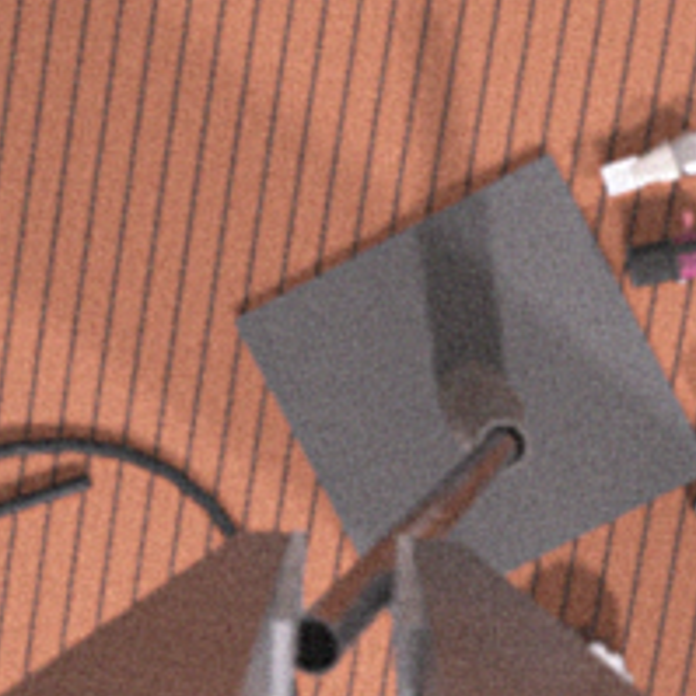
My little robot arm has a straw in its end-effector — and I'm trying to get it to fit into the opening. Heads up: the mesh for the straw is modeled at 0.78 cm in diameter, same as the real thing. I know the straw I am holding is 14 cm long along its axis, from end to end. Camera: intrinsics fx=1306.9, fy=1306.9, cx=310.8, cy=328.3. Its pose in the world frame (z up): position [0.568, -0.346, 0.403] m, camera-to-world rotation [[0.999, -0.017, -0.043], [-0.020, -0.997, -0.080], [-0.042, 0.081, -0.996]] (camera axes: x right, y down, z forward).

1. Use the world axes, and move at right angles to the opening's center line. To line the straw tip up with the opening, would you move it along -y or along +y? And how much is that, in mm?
-y, 2 mm
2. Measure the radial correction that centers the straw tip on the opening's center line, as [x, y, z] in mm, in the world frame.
[2.6, -2.1, 0.0]
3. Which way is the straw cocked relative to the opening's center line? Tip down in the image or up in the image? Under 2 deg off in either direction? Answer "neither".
neither
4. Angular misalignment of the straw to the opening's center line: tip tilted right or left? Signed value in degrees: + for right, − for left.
15
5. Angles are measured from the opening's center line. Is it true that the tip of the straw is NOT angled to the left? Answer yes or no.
yes
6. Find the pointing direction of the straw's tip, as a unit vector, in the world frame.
[0.26, 0.01, -0.97]
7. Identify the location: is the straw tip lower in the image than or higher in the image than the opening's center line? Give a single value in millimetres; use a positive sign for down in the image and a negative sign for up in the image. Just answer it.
-2
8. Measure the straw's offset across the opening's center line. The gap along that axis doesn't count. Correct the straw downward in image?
Yes
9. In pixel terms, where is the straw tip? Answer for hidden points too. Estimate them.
(498, 447)
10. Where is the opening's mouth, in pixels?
(503, 445)
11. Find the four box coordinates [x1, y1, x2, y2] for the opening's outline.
[482, 424, 525, 467]
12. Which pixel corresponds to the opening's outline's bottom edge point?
(503, 467)
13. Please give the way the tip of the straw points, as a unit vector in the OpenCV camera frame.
[0.30, -0.09, 0.95]
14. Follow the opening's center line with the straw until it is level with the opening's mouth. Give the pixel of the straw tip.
(492, 437)
